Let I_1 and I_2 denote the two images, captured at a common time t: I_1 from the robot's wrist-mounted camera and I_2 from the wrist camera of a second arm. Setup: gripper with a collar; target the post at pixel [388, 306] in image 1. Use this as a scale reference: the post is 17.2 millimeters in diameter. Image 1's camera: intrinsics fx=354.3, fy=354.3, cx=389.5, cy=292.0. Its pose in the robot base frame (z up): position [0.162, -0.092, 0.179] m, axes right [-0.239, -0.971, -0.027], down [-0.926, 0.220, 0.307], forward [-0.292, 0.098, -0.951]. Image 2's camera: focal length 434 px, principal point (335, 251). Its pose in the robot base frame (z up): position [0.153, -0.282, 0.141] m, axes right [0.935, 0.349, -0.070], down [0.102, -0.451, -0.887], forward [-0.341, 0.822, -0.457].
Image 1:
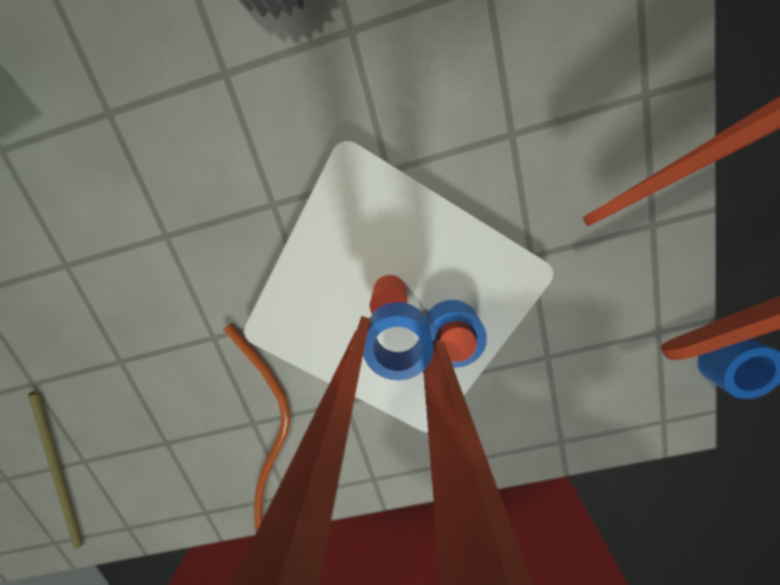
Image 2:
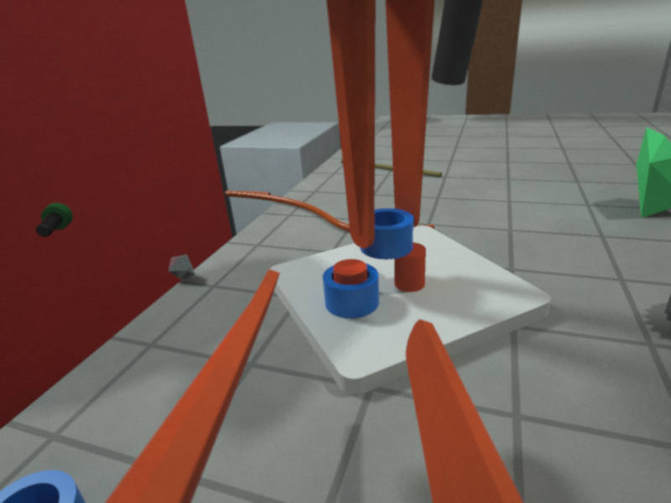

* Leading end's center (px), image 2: (386, 247)
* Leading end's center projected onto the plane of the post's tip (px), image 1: (397, 331)
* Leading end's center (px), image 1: (397, 331)
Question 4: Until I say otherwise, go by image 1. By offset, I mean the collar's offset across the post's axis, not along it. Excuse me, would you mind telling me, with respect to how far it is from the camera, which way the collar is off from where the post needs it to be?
Too far from the camera
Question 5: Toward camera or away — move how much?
12 mm toward the camera.
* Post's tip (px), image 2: (409, 249)
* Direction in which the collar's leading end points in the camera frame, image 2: [0.07, 0.89, 0.46]
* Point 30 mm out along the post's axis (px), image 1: (386, 334)
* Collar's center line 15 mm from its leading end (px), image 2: (385, 222)
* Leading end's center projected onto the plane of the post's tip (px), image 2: (386, 247)
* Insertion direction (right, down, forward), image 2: [0.07, 0.89, 0.46]
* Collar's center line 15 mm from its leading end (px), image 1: (397, 346)
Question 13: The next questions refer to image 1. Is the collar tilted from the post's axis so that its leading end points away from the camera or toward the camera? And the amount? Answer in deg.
0.0°
